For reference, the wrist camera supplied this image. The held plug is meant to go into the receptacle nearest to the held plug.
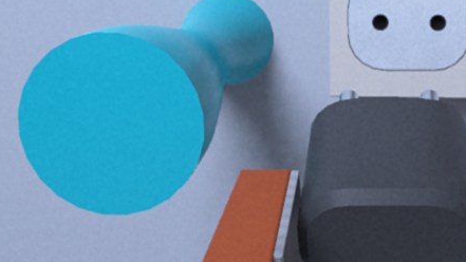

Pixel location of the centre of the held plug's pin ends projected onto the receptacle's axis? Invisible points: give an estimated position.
(410, 69)

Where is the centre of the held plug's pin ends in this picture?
(389, 95)

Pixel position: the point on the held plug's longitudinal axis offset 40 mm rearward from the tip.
(389, 228)

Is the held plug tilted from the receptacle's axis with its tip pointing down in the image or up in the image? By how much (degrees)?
up, 23°

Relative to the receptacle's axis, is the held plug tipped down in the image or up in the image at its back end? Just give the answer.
down

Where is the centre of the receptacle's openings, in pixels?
(409, 22)

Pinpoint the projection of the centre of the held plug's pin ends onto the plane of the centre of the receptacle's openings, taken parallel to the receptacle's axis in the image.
(394, 41)

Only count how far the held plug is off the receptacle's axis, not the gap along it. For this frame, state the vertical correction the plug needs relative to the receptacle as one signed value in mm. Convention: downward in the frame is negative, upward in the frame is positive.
+6.5 mm

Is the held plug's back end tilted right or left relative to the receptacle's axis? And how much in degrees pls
right, 1°

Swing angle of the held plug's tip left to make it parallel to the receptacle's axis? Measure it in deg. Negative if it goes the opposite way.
-1

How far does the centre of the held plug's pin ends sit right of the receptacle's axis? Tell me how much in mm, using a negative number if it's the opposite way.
-4.9
